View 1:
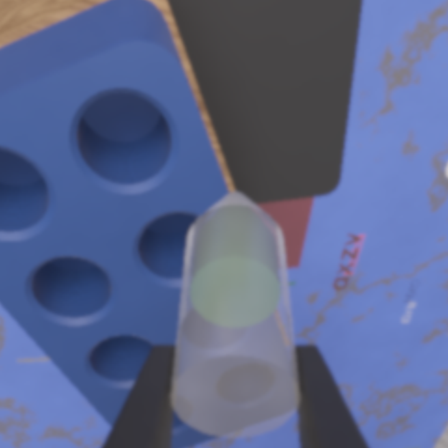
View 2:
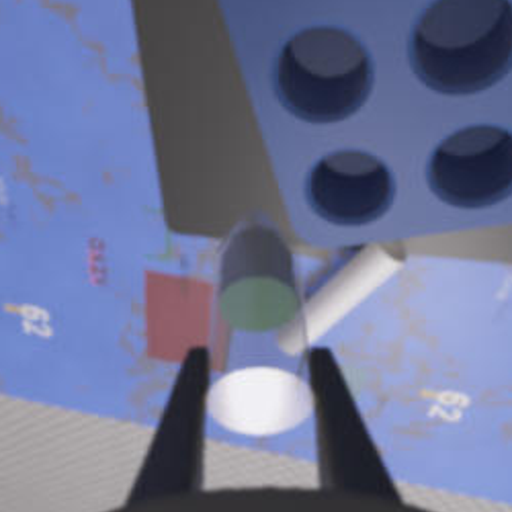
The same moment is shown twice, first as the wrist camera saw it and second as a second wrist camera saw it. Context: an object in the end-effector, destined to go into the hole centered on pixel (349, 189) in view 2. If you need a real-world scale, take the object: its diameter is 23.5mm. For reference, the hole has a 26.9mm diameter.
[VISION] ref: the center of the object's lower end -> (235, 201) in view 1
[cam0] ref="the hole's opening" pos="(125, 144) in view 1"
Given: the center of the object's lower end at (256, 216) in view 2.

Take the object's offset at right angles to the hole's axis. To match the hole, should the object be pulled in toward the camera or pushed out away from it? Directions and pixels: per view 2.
Pushed out
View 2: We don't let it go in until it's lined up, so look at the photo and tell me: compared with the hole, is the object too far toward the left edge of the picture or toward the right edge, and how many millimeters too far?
Toward the left edge, 27 mm
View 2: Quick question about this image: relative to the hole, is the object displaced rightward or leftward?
It's displaced leftward.
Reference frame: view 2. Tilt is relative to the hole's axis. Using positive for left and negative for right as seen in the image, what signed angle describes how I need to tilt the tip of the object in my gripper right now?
-11°
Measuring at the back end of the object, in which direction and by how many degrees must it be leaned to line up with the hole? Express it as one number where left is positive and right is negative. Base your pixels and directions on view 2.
+11°
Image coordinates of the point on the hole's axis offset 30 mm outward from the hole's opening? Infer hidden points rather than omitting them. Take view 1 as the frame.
(131, 199)
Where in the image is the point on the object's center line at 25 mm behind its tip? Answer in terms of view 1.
(235, 257)
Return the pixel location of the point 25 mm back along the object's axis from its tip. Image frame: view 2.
(257, 271)
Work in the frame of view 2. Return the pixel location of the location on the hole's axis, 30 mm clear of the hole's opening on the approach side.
(343, 244)
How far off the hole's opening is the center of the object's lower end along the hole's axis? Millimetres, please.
27 mm
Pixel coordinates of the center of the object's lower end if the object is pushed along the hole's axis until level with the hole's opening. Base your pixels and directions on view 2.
(270, 168)
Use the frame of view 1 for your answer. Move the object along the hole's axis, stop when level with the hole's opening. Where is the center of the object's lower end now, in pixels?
(218, 154)
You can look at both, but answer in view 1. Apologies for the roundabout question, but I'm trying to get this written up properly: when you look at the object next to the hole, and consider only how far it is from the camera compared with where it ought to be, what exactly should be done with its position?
Move it closer to the camera
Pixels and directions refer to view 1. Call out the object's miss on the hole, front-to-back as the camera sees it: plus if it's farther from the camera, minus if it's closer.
+9 mm
